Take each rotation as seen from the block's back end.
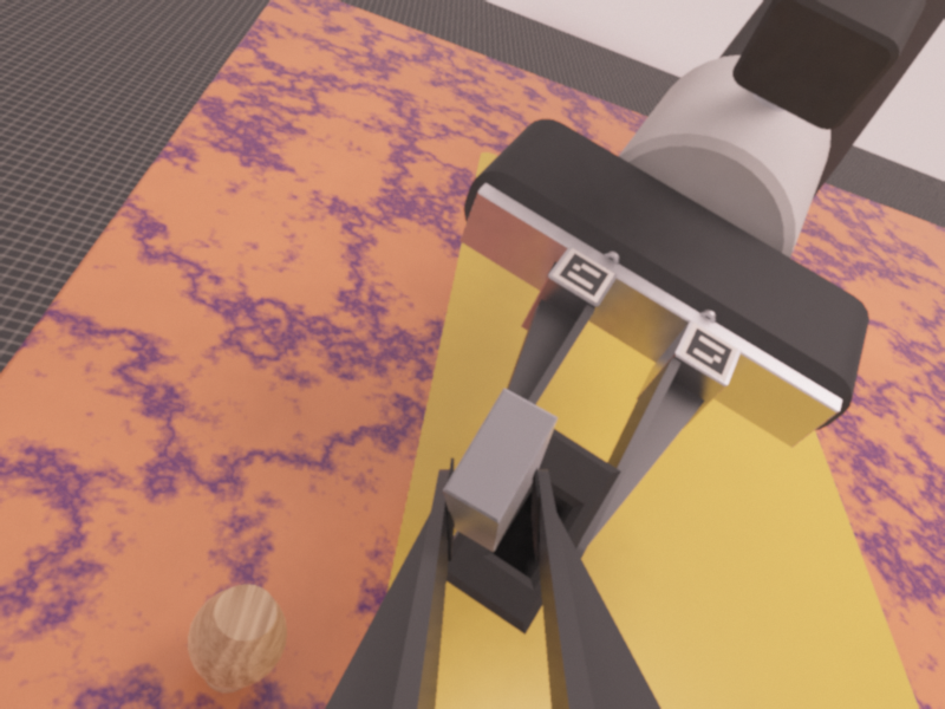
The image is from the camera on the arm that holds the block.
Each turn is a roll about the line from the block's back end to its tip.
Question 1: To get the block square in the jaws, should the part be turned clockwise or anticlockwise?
Anticlockwise
